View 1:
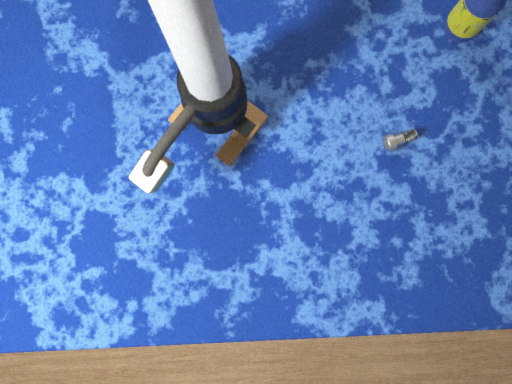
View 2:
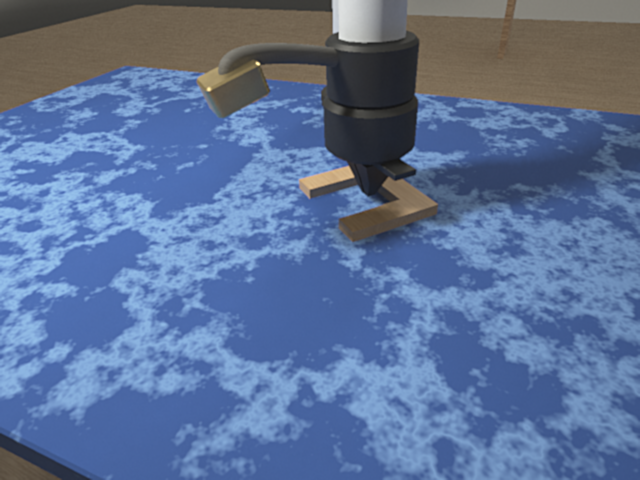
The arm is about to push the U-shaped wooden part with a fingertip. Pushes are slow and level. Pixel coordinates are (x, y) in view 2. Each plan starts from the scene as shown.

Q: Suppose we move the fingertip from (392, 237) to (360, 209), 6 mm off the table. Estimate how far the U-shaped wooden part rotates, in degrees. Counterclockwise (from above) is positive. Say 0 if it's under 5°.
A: -13

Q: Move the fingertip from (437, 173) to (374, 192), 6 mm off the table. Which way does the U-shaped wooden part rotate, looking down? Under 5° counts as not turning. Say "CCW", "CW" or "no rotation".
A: no rotation

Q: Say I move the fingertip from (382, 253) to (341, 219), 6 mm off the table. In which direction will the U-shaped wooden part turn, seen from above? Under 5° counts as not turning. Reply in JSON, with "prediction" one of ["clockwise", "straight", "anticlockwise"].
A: {"prediction": "clockwise"}

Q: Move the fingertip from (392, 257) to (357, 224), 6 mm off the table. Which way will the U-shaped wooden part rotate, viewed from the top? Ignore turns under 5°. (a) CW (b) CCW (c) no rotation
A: a
